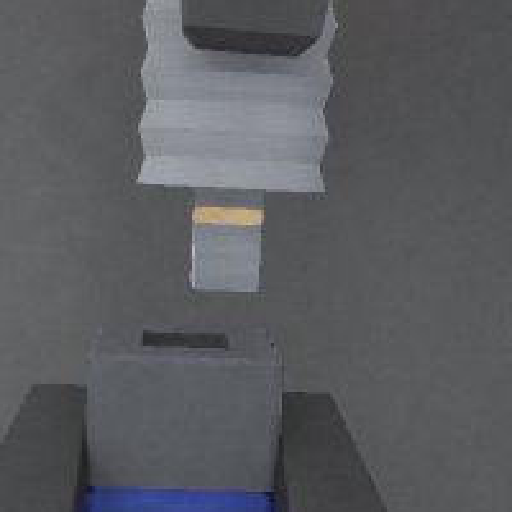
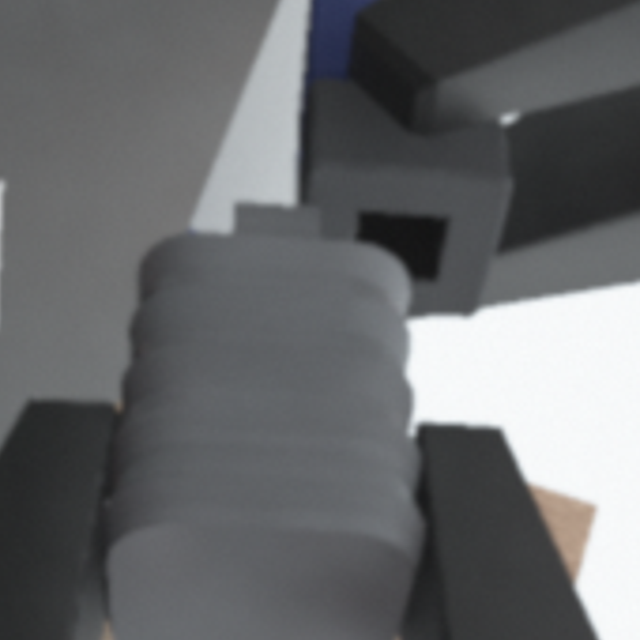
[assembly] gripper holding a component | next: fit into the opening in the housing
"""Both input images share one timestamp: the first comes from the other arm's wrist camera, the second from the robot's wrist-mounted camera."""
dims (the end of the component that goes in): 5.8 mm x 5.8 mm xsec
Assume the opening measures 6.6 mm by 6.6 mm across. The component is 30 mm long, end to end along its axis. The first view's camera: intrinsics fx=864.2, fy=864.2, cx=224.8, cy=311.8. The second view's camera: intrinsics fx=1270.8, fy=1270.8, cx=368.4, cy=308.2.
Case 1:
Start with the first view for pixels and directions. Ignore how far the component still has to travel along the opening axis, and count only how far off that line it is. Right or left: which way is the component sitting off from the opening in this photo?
right
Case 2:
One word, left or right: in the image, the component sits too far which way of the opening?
right
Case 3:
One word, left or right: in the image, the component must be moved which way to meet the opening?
left
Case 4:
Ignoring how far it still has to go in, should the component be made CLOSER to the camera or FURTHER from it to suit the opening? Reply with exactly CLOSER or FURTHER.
CLOSER
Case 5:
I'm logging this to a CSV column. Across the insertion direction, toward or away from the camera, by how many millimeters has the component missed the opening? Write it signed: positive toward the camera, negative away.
-9
